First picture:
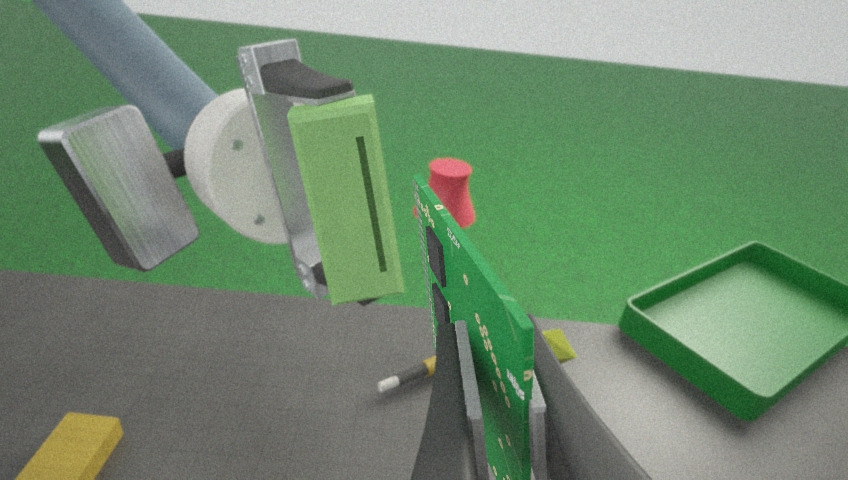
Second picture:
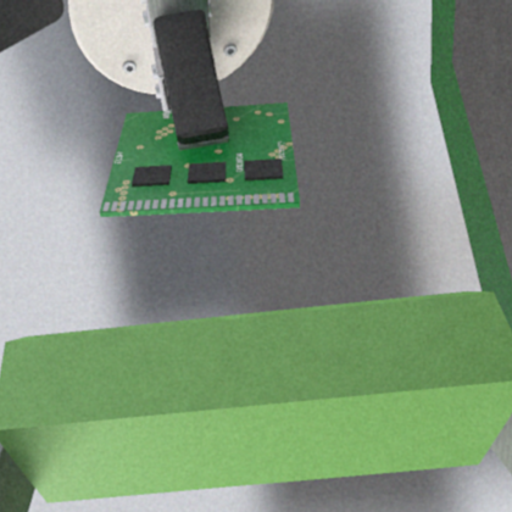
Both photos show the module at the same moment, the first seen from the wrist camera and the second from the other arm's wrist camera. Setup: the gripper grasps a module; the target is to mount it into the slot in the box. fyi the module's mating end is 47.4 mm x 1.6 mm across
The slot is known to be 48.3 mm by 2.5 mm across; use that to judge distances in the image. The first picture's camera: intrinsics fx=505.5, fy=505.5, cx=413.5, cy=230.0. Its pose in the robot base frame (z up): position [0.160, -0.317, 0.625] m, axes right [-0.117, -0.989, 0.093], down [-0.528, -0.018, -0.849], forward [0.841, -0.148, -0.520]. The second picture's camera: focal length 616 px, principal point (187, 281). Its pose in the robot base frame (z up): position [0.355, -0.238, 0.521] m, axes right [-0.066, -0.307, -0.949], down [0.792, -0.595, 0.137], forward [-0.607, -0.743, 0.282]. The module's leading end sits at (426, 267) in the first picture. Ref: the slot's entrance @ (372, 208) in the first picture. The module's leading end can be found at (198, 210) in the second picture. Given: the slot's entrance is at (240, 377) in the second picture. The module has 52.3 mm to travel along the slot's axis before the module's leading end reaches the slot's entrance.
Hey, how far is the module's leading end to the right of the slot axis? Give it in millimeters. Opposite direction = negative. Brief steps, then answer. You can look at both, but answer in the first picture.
Leading end at (426, 267), slot at (372, 208)
Gap along the axis ≈ 52.3 mm
Pushed straight in, it lands at (402, 189)
Its miss has a component of 33.6 px right
Scale that way ≈ 3.08 px/mm
Offset = 33.6 / 3.08 = 10.9 mm
Final answer: 10.9
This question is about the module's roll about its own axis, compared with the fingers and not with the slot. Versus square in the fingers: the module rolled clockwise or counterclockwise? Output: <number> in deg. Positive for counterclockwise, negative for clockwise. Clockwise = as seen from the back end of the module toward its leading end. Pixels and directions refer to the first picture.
-1
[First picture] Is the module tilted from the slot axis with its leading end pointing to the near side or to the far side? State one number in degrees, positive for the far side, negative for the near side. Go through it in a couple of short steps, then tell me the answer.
Leading end at (426, 267)
30 mm back along its center line: (476, 356)
If it were straight, that would be at (452, 350)
The difference has a component of 13.5 px to the far side
At about 4.4 px/mm, that's 13.5 / 4.4 = 3.1 mm
Its back end leans asin(3.1 / 30) = 6° that way, so its leading end points to the near side
Final answer: -6
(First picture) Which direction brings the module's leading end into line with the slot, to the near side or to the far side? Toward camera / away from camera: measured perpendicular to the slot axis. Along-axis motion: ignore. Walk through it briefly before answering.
The first picture: leading end at (426, 267), slot at (372, 208)
The second picture: leading end at (198, 210), slot at (240, 377)
Let g be the gap along the axis, d the offset away from the first picture's camera, and s the offset to the right in the first picture
s ≈ 10.9 mm
In the first picture it looks 15.2 mm out along the axis: 0.38 g + 0.92 d - 0.08 s = 15.2
In the second picture it looks 39.8 mm out along the axis: 0.86 g - 0.04 d - 0.5 s = 39.8
Solving: g = 52.4 mm, d = -4.2 mm
Final answer: Far side
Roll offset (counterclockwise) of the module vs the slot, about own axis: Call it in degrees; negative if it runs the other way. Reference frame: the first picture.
0
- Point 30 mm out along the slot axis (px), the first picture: (378, 250)
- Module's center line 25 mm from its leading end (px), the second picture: (202, 154)
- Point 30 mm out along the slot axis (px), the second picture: (224, 246)
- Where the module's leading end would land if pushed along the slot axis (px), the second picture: (215, 410)
